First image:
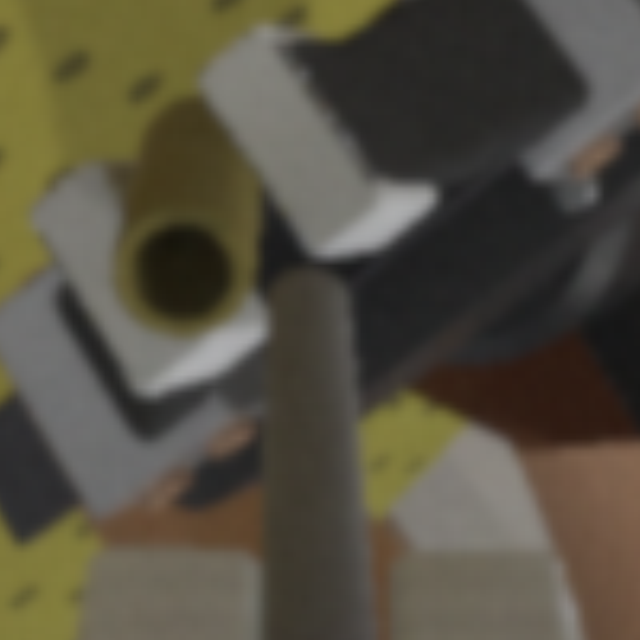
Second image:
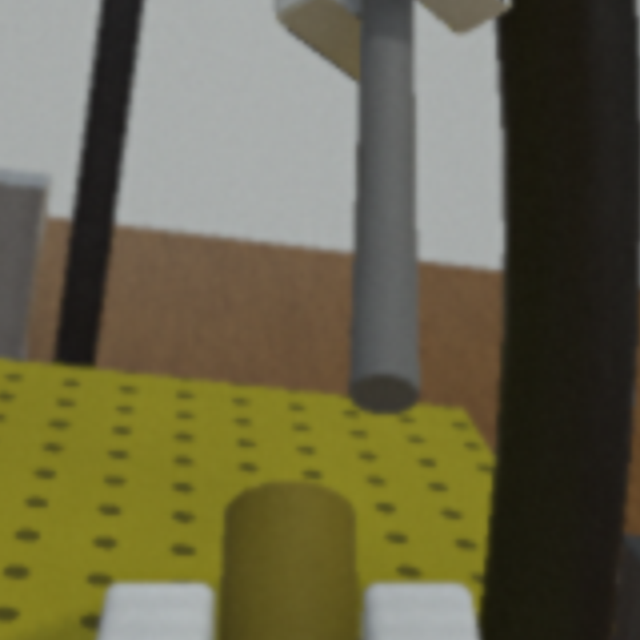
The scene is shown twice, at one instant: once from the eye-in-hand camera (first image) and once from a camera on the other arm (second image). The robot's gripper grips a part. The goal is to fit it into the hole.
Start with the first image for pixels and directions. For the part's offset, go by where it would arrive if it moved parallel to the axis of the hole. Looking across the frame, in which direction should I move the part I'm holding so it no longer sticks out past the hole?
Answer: To the left.

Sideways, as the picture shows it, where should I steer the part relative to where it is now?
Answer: Further left

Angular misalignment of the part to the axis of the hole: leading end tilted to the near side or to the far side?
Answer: far side

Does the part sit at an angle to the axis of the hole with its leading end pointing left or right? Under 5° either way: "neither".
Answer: neither

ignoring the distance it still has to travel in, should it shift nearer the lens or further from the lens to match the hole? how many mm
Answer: further from the lens, 1.7 mm

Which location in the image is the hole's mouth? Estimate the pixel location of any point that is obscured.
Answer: [181, 273]

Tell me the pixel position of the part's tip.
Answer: [307, 307]

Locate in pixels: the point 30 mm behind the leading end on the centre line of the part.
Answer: [314, 526]

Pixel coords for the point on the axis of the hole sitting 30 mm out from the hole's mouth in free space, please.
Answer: [143, 497]

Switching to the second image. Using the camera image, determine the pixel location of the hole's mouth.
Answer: [289, 511]

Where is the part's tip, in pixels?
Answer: [383, 395]

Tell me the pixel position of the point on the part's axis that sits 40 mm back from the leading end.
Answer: [387, 60]

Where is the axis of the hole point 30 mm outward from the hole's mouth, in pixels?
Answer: [292, 213]

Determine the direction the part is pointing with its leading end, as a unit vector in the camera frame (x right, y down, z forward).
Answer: [-0.05, 0.65, -0.76]

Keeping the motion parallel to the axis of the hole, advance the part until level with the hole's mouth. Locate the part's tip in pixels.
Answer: [388, 478]

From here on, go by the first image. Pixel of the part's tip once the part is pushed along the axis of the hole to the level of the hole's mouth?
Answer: [308, 263]

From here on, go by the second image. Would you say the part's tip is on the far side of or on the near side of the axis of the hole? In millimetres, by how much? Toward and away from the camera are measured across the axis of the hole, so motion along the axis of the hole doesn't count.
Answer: near side, 4.9 mm

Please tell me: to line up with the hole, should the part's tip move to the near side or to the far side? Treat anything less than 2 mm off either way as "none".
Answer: far side

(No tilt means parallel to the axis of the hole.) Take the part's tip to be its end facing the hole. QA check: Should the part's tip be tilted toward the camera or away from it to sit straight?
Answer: The tip should be tilted 2° away from the camera.

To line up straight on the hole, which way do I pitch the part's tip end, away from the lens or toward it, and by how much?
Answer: Away from the lens, 2°
